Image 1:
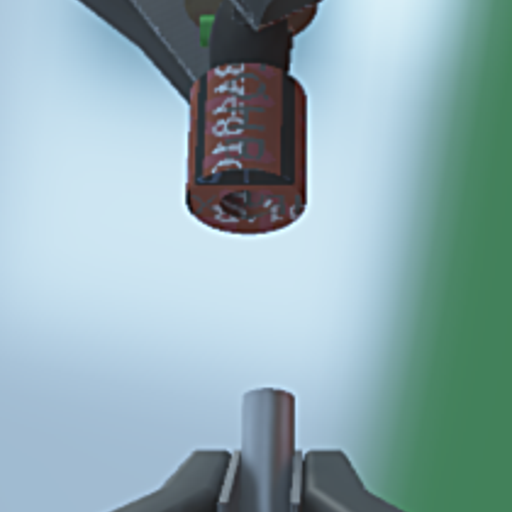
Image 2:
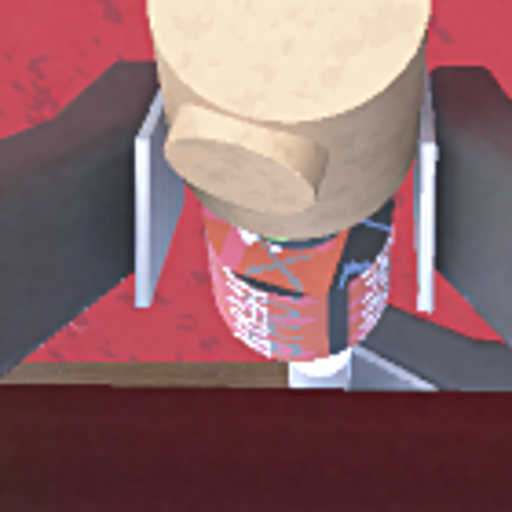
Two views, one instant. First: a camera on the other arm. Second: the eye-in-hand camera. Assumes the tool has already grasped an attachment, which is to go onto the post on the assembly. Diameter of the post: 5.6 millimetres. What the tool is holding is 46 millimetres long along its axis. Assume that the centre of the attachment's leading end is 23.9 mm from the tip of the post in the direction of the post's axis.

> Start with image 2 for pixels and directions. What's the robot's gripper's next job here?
Shift the attachment 1.2 mm right and 2.6 mm away from the camera. Then push it straight on.
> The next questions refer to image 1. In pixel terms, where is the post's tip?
x=268, y=398
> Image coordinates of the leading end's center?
x=246, y=205
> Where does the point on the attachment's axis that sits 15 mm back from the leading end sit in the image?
x=248, y=95
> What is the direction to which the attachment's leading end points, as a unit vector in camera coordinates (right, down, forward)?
[0.00, 0.90, -0.43]
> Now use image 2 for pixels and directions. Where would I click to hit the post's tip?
x=319, y=345
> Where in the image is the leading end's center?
x=301, y=277
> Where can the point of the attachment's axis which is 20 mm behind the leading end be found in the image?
x=297, y=174
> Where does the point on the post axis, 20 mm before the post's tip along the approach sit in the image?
x=316, y=263
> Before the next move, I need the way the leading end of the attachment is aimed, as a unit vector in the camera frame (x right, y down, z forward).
[-0.01, 0.50, 0.86]
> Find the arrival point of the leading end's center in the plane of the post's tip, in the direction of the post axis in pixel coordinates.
x=306, y=375
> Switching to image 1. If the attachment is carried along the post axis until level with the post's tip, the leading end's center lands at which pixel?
x=241, y=399
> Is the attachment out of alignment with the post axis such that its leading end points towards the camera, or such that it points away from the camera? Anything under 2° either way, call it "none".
none
